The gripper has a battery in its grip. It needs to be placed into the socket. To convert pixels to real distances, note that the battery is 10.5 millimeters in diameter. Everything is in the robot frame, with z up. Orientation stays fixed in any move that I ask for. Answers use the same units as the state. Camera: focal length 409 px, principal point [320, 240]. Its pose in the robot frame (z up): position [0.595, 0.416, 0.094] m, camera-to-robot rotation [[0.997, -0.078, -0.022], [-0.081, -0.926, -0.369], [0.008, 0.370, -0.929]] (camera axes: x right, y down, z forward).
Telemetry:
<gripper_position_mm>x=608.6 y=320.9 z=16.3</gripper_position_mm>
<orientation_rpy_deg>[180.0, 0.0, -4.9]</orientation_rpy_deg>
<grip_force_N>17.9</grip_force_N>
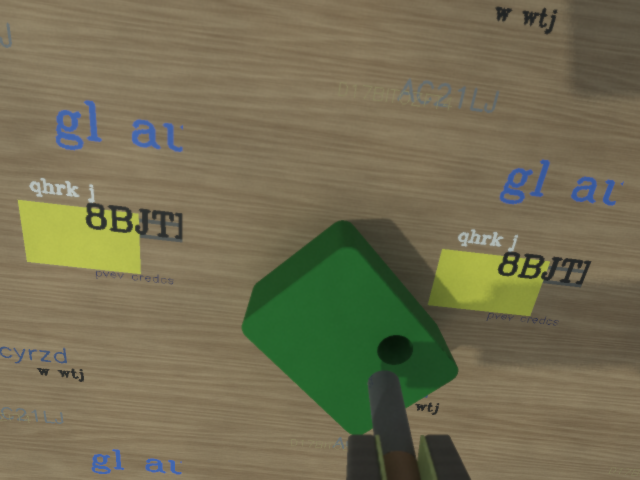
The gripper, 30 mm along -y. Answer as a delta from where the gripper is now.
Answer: x=0.0 y=-30.0 z=0.0

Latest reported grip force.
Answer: 17.9 N
